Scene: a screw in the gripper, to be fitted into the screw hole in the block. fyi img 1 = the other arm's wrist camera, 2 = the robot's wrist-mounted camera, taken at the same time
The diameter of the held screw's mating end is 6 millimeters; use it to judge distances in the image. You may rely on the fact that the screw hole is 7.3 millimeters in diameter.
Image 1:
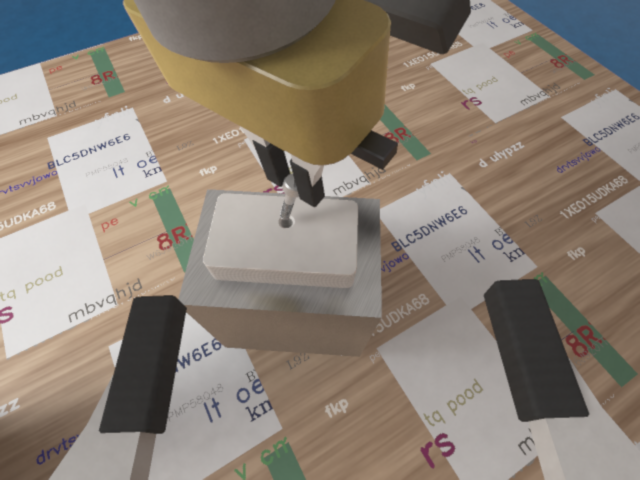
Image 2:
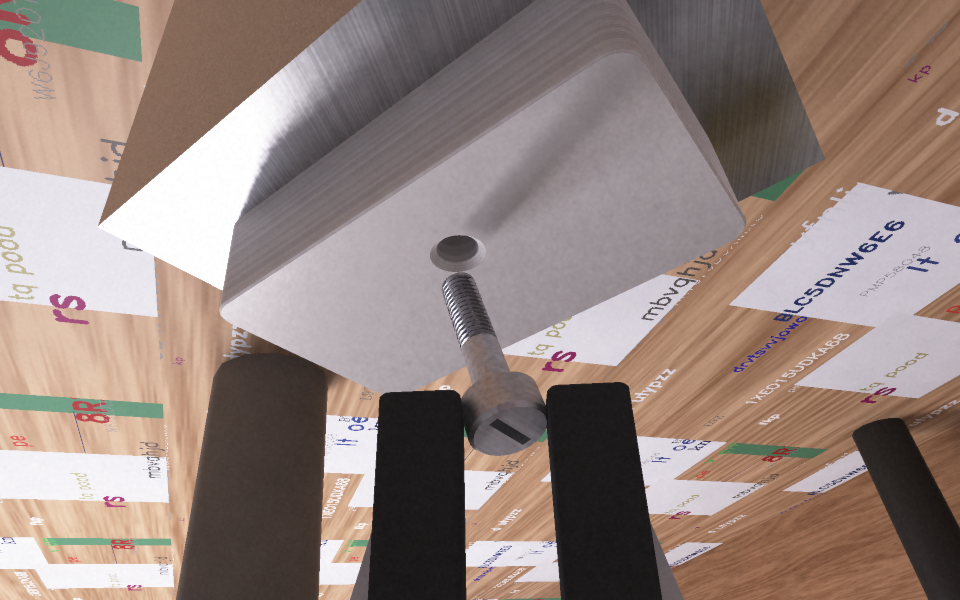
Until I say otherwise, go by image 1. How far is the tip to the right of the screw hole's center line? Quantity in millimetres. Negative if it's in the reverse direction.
-0.5
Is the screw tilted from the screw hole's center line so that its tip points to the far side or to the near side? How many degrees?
0°
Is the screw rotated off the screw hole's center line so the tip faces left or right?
Left
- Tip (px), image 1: (284,215)
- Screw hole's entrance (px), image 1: (286,221)
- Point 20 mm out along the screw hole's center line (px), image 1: (283,202)
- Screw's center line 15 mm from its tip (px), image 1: (289,200)
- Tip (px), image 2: (458,285)
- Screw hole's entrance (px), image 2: (458,254)
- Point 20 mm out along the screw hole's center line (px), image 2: (467,352)
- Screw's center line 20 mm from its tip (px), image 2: (488,371)
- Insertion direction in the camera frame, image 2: [-0.09, -0.80, 0.59]
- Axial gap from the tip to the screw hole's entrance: 6.6 mm
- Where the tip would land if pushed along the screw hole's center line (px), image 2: (455,255)
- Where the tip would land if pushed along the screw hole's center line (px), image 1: (285,221)
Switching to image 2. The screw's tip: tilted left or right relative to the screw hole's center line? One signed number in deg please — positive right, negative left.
-10
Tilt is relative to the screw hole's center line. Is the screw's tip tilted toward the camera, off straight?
No.
